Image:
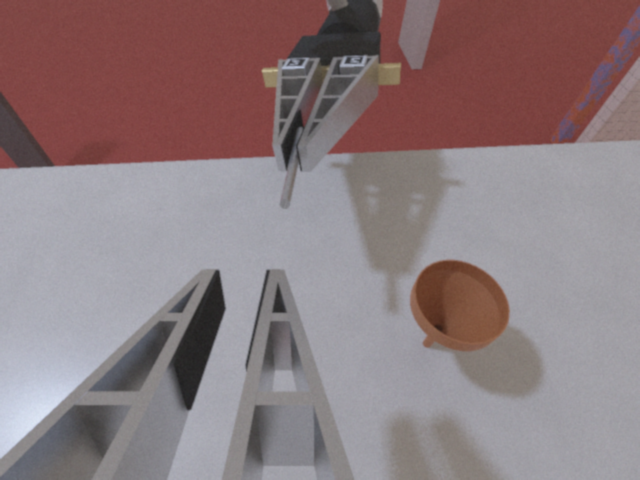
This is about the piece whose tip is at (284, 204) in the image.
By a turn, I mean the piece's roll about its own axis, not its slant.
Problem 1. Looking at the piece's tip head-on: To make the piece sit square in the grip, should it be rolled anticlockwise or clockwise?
Anticlockwise
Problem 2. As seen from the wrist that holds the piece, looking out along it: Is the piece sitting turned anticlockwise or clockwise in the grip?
Anticlockwise
